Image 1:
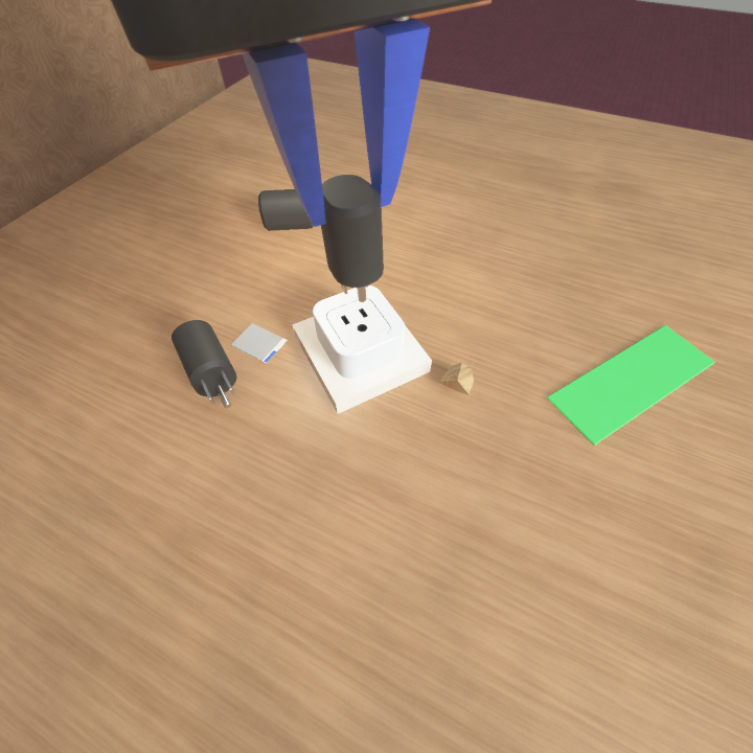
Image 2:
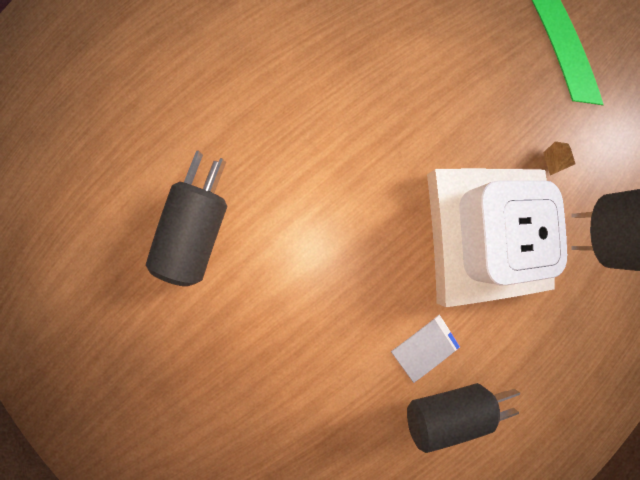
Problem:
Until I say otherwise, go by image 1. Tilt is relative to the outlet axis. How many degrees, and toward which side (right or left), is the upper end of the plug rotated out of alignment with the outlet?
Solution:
2° to the left
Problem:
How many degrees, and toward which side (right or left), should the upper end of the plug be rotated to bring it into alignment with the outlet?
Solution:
2° to the right
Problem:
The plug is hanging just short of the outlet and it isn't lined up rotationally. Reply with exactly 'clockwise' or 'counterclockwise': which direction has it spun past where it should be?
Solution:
clockwise
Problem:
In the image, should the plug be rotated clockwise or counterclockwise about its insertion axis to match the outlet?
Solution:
counterclockwise
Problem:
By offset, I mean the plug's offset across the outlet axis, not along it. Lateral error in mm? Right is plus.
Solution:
1.3 mm
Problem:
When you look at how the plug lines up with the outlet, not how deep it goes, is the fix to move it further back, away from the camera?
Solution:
Yes
